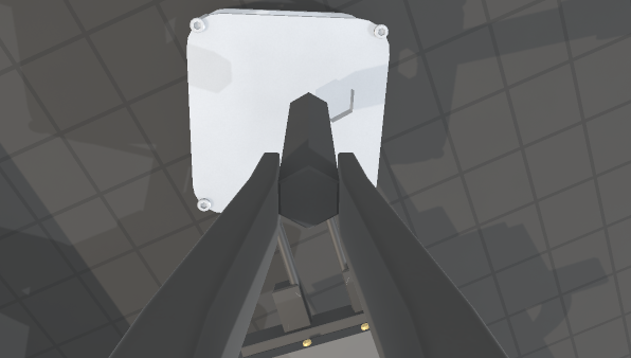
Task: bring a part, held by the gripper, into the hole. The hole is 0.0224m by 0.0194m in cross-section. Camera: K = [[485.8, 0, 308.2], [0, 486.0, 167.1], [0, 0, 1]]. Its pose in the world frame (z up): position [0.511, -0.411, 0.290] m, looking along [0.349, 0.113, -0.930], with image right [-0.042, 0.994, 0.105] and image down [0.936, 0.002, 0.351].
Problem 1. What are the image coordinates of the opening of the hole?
(334, 101)

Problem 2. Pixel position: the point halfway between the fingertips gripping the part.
(308, 185)

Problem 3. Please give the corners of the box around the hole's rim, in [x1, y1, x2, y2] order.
[314, 80, 354, 121]

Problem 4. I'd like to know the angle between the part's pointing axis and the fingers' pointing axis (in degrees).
0°

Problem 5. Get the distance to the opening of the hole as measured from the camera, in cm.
24.6 cm

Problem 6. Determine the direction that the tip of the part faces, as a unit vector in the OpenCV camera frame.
[0.00, -0.35, 0.93]

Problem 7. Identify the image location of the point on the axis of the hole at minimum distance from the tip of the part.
(342, 112)

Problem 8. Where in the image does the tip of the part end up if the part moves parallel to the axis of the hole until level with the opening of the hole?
(303, 101)

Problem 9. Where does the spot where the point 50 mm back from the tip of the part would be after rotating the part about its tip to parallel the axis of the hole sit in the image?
(323, 147)

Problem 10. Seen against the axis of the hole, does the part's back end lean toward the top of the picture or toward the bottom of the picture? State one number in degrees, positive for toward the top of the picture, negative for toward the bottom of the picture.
0

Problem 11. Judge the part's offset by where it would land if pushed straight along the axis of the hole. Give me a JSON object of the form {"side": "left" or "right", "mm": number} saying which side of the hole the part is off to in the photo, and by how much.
{"side": "left", "mm": 15.3}

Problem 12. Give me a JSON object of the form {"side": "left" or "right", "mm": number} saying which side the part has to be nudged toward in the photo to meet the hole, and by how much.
{"side": "right", "mm": 15.3}

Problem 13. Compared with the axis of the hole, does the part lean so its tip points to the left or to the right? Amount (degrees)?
Right, 6°

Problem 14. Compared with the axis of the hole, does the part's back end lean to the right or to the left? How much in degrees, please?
Left, 6°

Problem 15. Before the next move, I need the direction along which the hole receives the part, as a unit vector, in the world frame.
[0.00, 0.00, -1.00]

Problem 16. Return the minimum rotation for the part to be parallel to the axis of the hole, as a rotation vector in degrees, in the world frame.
[-6, 0, 0]

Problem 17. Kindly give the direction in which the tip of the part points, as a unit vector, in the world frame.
[-0.01, 0.10, -0.99]

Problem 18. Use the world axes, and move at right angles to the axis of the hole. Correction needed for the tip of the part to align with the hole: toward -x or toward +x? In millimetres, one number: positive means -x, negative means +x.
+0.5
